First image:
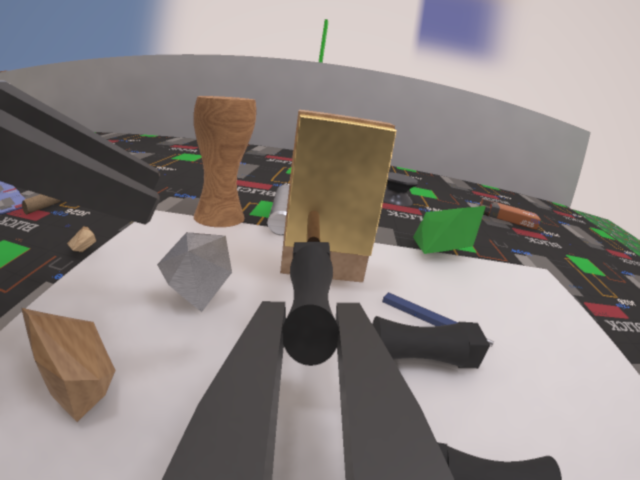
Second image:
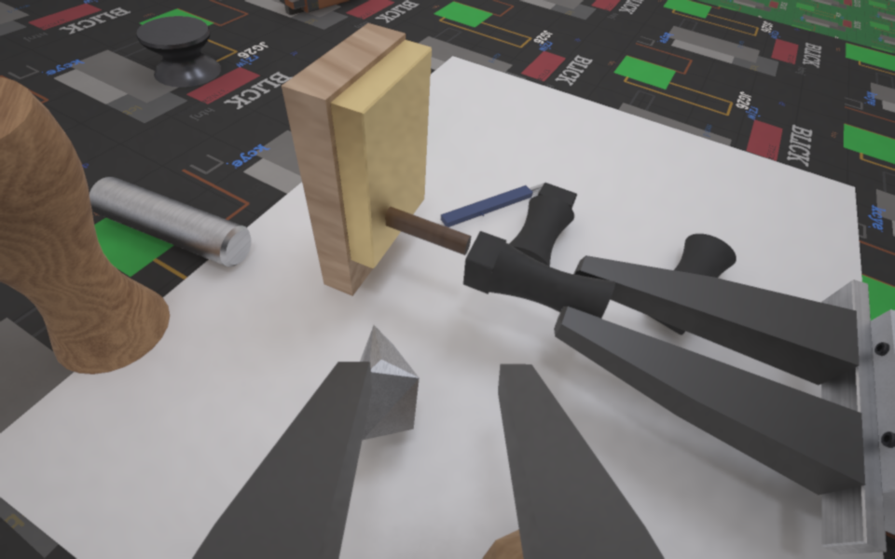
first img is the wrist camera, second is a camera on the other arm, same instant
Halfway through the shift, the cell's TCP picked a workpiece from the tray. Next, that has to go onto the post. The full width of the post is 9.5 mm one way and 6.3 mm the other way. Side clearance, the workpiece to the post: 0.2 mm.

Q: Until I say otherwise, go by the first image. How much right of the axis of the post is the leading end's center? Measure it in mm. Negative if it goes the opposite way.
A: -0.6
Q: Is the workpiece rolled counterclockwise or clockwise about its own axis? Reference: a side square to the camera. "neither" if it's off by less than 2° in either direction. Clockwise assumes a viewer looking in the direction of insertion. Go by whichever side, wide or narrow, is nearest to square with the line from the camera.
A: neither
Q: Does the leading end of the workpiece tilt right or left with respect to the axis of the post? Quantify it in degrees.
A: 0°
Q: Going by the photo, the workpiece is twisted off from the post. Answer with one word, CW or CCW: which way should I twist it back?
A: CW
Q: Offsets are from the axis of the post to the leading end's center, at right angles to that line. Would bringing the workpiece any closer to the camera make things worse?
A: No
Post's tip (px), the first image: [313, 245]
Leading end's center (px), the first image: [311, 260]
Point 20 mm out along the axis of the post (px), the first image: [313, 266]
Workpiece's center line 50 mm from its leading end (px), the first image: [310, 326]
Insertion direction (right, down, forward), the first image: [-0.01, -0.41, 0.91]
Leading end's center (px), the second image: [471, 258]
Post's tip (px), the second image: [468, 245]
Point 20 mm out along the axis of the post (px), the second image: [514, 262]
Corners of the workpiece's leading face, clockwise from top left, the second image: [480, 229], [477, 257], [462, 285], [464, 259]
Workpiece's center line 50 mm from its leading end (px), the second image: [588, 301]
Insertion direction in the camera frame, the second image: [-0.91, -0.36, 0.20]
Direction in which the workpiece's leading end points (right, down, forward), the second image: [-0.91, -0.35, 0.20]
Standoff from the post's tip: 2.2 mm
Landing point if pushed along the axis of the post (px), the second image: [466, 256]
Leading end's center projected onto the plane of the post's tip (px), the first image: [311, 258]
